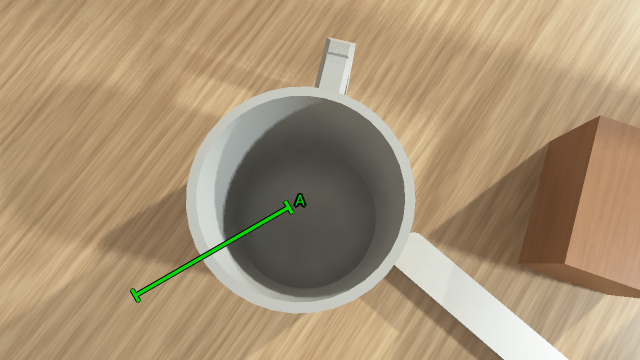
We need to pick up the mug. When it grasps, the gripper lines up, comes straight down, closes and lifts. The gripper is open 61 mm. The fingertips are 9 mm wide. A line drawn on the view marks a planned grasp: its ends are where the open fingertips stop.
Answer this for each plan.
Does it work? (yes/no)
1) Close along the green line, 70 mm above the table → yes
